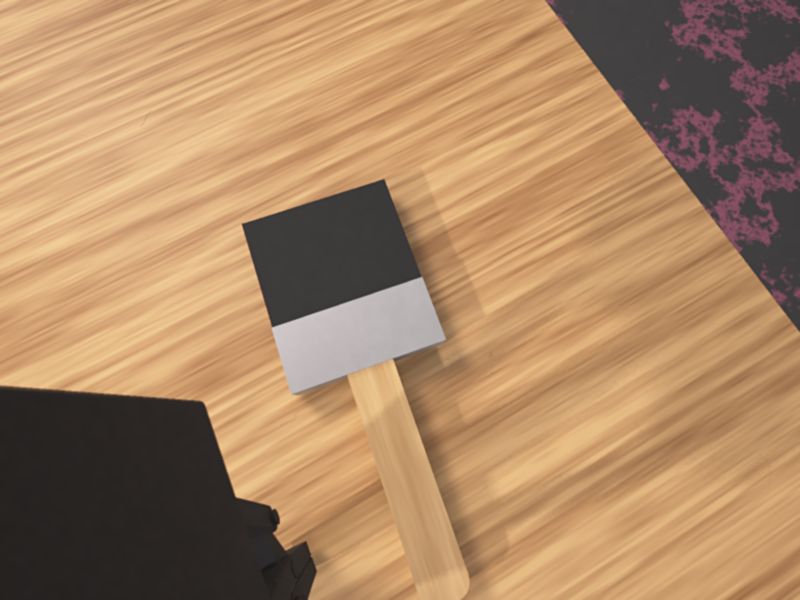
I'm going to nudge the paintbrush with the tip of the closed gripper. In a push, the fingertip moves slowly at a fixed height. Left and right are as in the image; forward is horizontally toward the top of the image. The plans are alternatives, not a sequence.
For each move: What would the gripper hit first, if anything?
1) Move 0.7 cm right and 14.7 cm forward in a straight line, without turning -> The paintbrush
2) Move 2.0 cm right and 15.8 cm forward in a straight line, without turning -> The paintbrush
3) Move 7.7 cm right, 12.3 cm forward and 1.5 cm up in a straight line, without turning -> The paintbrush
